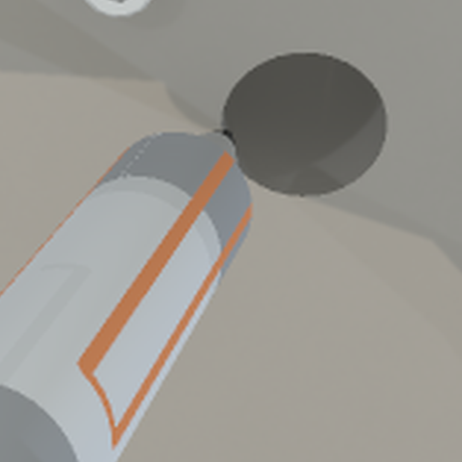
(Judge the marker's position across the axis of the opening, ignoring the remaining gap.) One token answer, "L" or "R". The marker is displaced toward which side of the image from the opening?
L
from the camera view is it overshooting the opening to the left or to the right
to the left
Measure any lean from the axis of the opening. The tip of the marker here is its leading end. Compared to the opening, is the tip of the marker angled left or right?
Right.
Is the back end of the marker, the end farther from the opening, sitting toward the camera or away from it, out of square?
Toward the camera
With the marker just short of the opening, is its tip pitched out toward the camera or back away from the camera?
Back away from the camera
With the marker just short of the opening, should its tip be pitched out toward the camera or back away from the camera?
Out toward the camera
